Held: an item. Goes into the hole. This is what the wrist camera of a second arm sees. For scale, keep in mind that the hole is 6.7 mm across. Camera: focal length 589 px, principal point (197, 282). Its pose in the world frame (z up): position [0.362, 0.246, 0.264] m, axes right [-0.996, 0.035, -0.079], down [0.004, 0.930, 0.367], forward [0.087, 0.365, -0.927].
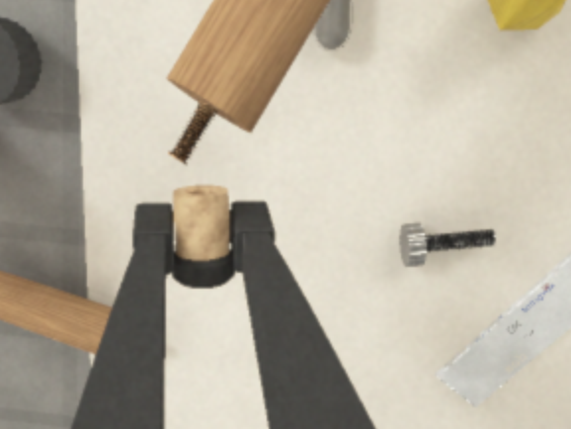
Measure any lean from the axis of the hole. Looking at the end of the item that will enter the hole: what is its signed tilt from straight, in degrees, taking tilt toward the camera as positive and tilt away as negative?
8°

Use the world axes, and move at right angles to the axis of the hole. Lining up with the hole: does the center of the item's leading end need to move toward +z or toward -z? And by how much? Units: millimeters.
0 mm

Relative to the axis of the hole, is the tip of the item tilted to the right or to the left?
Left

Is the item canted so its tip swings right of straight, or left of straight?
Left

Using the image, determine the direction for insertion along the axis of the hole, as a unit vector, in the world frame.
[0.00, 1.00, 0.00]

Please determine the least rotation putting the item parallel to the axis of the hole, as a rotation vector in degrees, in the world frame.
[-10, 0, 33]

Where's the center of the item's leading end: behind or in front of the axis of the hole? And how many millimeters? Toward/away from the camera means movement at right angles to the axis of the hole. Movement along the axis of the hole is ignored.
Can't tell exactly from this view: probably between 2 mm in front and 8 mm behind. A closer look or another angle would help.
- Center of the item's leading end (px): (177, 159)
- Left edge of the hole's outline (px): (187, 191)
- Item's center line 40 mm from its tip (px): (265, 12)
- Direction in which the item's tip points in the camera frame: [-0.53, 0.83, 0.19]
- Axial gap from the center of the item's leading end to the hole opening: 8 mm
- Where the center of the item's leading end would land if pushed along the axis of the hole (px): (178, 191)
